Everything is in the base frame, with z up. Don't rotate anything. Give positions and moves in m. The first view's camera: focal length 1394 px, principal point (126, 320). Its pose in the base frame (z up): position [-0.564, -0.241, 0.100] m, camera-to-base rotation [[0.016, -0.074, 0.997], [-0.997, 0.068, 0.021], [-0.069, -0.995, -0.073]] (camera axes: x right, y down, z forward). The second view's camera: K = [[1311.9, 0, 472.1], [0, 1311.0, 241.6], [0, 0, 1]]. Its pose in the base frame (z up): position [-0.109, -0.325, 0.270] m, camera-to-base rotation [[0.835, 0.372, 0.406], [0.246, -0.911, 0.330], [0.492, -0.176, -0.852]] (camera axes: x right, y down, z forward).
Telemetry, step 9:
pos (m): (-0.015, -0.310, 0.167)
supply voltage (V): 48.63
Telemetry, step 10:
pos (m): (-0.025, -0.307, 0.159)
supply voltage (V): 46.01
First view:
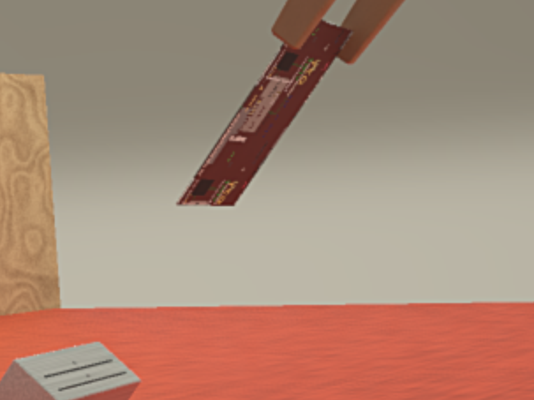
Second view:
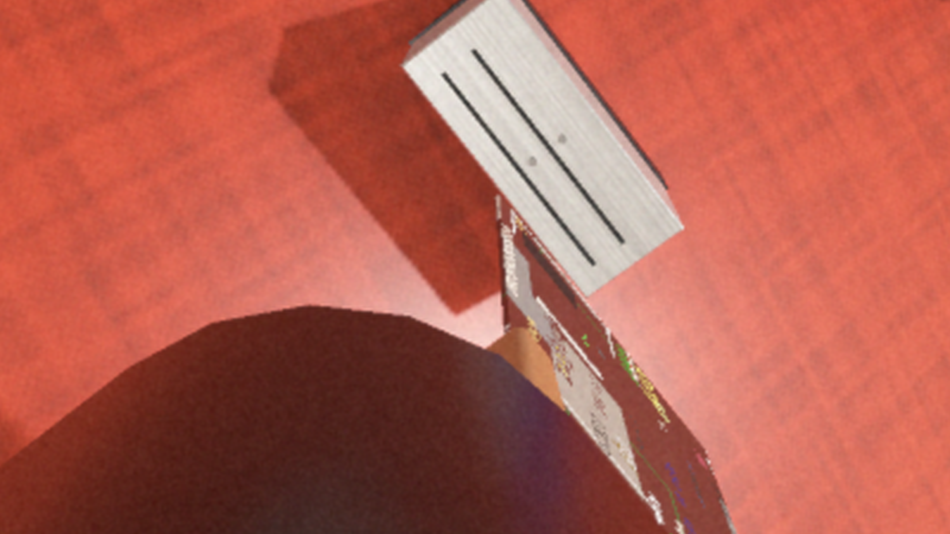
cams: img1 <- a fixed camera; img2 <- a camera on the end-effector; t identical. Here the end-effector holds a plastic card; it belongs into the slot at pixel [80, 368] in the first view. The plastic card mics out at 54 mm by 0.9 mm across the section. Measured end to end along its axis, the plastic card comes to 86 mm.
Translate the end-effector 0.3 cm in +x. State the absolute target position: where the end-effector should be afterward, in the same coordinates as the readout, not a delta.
(-0.022, -0.307, 0.159)
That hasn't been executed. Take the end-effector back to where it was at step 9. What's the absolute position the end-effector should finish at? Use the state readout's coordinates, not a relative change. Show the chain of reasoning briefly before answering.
Now at (-0.025, -0.307, 0.159)
Move by (0.010, -0.003, 0.008)
x: -0.025 + 0.010 = -0.015
y: -0.307 - 0.003 = -0.310
z: 0.159 + 0.008 = 0.167
Final answer: (-0.015, -0.310, 0.167)
